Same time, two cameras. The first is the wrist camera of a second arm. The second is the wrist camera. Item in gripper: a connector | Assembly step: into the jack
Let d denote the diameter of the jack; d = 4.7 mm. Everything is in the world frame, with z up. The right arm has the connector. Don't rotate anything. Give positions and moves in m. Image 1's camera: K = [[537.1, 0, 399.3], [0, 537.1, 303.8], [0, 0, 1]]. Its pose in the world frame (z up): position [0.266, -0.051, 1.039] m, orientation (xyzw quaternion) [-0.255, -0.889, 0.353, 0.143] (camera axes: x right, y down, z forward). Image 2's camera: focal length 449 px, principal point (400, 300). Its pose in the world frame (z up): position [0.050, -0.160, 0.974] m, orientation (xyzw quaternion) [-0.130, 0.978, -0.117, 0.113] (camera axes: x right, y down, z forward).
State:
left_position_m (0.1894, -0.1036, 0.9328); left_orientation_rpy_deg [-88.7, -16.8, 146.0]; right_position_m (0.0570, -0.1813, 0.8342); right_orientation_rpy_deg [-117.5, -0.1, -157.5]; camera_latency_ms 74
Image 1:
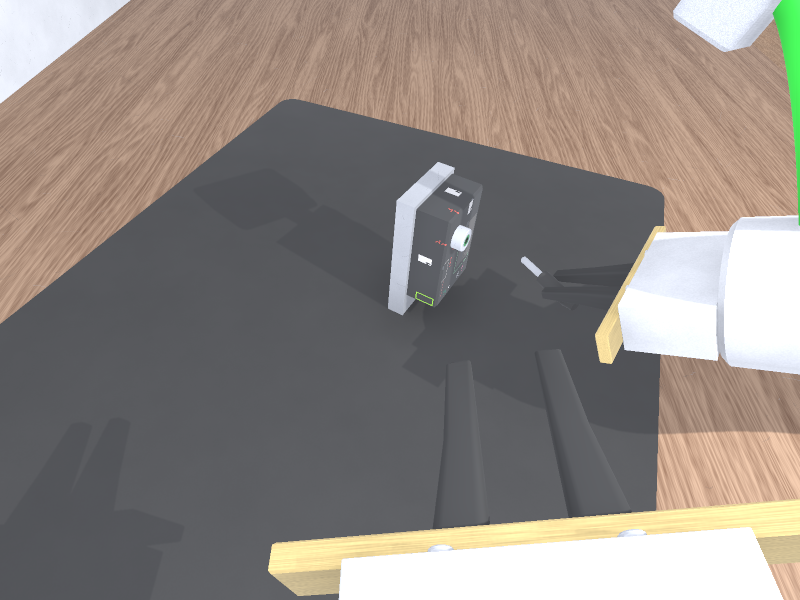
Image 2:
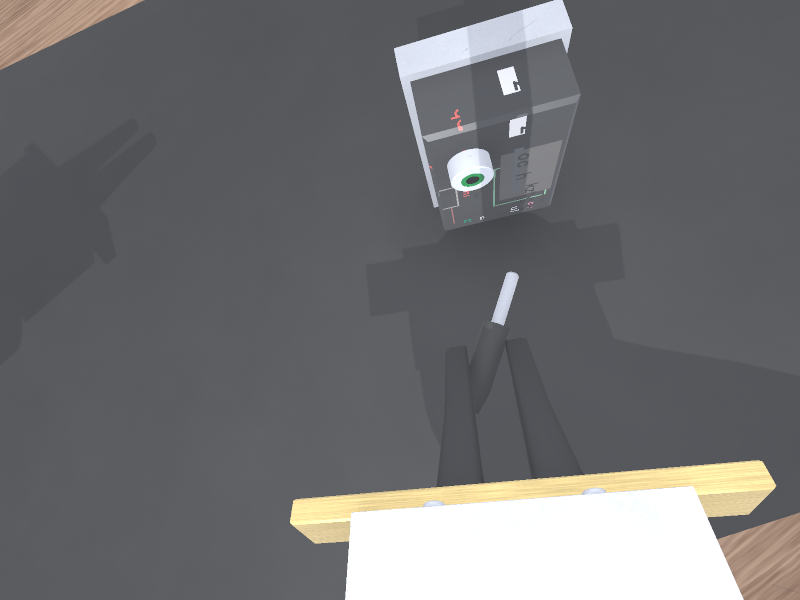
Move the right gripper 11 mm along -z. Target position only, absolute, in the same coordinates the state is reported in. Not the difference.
(0.0570, -0.1813, 0.8232)
